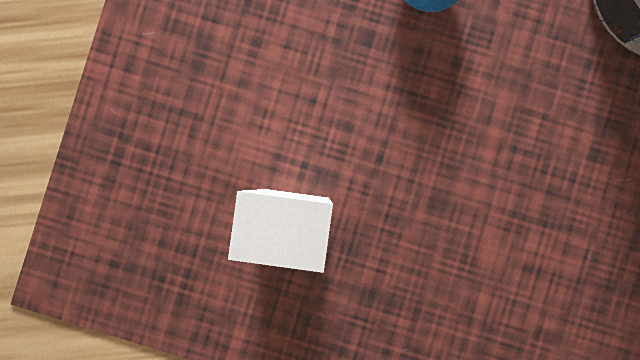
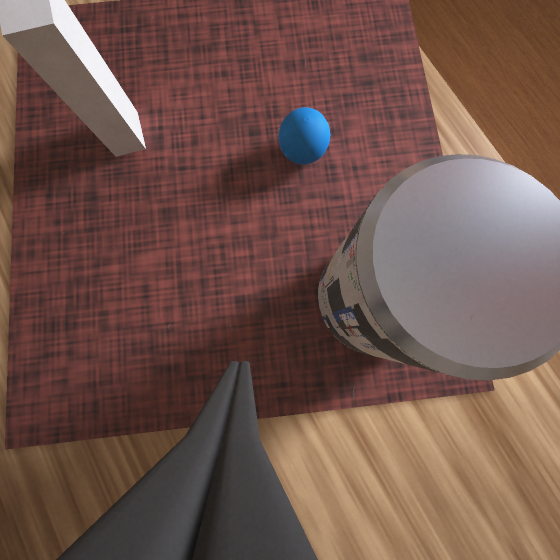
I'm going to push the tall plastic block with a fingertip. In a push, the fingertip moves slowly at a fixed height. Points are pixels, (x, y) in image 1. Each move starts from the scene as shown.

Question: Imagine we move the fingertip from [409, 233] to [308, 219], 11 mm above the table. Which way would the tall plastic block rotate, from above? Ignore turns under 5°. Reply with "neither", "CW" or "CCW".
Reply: neither

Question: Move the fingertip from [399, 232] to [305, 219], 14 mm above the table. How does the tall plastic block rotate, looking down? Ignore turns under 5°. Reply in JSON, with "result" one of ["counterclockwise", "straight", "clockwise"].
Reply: {"result": "straight"}
